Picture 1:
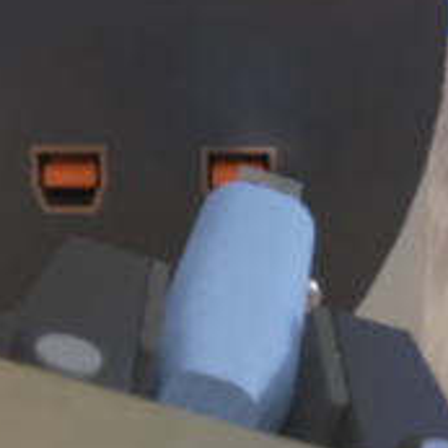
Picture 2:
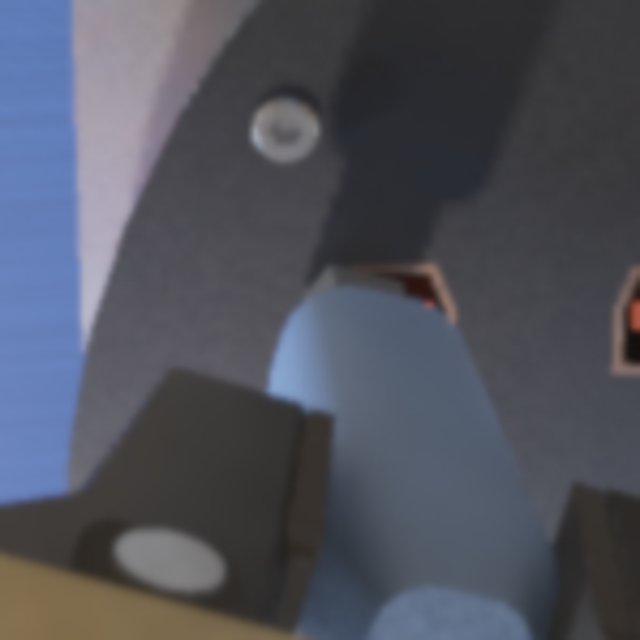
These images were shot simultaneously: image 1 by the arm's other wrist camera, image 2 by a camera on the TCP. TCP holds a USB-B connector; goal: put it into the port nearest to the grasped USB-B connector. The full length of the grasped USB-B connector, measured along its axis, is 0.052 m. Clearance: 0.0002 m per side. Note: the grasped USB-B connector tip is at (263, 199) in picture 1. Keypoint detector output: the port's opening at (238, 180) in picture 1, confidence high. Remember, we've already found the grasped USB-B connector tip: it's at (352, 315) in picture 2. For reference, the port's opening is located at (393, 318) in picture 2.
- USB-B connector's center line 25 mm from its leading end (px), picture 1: (242, 280)
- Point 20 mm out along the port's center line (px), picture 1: (241, 237)
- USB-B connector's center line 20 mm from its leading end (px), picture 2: (378, 414)
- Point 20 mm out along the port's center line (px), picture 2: (388, 418)
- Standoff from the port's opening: 3.4 mm
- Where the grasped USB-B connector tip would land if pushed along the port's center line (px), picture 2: (353, 301)
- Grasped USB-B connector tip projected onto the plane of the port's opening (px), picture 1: (262, 190)

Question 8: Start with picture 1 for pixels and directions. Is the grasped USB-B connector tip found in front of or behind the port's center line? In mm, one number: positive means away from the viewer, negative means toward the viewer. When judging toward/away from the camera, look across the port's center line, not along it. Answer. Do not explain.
1.7

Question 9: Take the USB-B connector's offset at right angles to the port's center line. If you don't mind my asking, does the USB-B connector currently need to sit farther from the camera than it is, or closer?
closer

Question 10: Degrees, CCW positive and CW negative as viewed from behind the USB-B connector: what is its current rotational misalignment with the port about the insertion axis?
-16°

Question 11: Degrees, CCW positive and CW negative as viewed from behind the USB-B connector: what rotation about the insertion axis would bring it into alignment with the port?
16°
